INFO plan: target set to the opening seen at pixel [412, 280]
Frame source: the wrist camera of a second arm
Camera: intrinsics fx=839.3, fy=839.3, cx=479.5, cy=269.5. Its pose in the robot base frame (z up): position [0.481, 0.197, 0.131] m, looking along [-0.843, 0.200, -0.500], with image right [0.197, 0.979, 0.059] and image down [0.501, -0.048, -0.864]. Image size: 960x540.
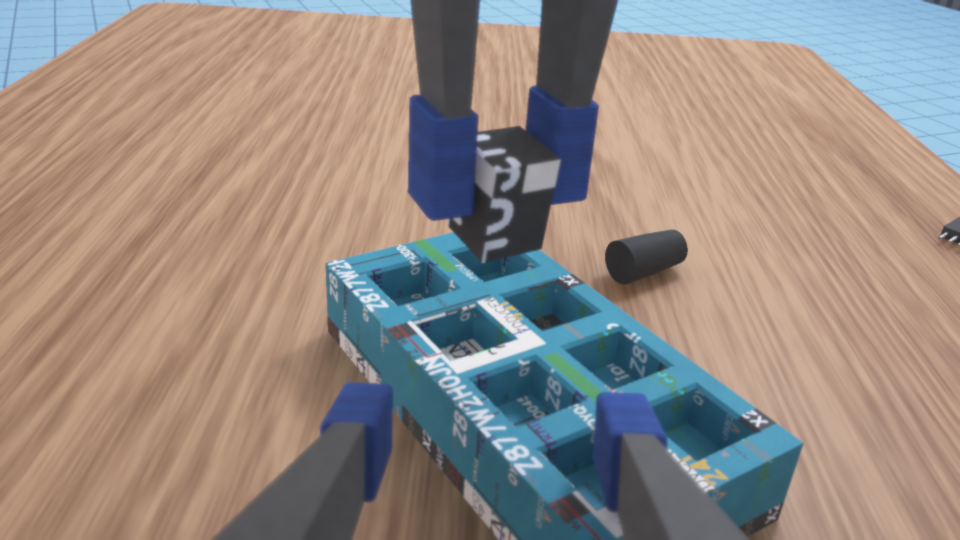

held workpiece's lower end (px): [493, 238]
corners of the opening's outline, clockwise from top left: [367, 273], [424, 258], [457, 287], [398, 304]
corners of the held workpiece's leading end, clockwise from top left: [449, 227], [503, 216], [538, 250], [482, 263]
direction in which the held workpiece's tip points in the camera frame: [-0.13, 0.81, 0.57]
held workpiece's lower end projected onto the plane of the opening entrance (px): [485, 343]
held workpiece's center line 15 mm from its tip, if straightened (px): [498, 176]
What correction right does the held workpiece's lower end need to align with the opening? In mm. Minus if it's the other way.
-19
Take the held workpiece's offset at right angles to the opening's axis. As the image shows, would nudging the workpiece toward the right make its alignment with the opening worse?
Yes
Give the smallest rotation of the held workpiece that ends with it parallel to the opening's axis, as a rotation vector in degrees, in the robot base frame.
[3, -6, 0]
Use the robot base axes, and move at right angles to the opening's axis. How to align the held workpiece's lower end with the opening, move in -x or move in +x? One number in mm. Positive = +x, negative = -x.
-31
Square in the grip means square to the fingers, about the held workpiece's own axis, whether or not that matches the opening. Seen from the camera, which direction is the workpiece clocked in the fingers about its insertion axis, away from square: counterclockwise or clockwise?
counterclockwise
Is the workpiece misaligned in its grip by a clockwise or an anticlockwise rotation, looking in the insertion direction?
Anticlockwise
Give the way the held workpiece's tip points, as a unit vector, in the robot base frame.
[-0.10, -0.05, -0.99]
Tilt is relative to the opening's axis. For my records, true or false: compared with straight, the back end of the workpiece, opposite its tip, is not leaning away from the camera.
True
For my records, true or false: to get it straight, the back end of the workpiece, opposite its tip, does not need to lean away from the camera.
False
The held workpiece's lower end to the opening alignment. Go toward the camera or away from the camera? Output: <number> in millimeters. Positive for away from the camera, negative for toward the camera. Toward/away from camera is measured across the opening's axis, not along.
28
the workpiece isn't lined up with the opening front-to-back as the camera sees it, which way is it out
forward, toward the camera
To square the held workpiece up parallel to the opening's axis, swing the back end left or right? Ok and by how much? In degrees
left, 4 deg
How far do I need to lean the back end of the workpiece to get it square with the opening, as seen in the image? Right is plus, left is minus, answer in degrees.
-4°
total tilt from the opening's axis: 7 deg
